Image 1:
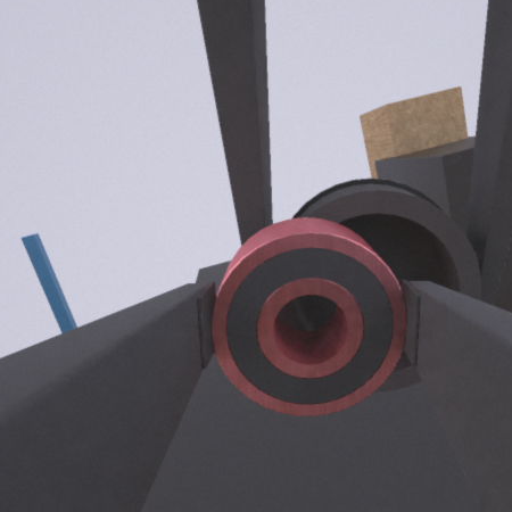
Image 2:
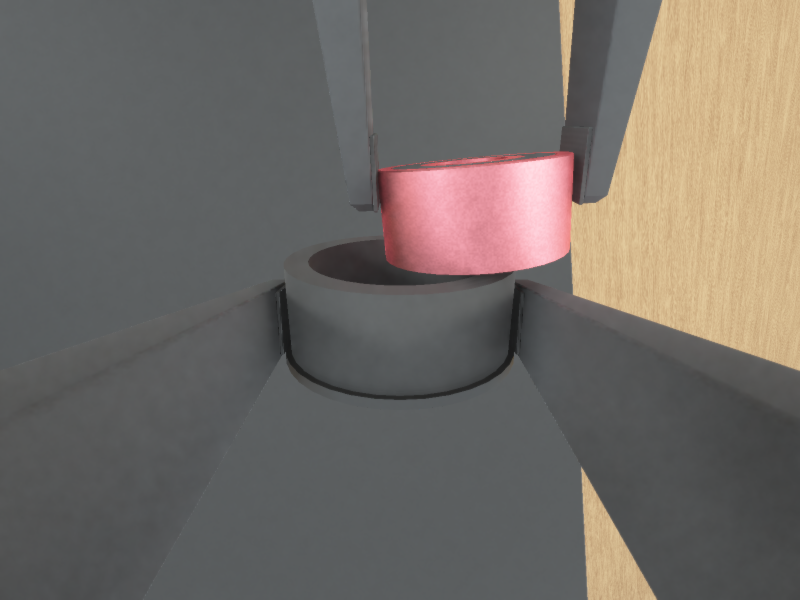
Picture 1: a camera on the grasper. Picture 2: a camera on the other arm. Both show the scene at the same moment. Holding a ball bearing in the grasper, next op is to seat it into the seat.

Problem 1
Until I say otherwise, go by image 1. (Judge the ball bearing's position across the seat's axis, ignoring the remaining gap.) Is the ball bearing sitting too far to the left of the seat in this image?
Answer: Yes
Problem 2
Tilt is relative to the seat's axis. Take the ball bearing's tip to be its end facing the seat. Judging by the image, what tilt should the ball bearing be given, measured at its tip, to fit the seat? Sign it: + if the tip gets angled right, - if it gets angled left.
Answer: 5°
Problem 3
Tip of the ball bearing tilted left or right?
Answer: Left
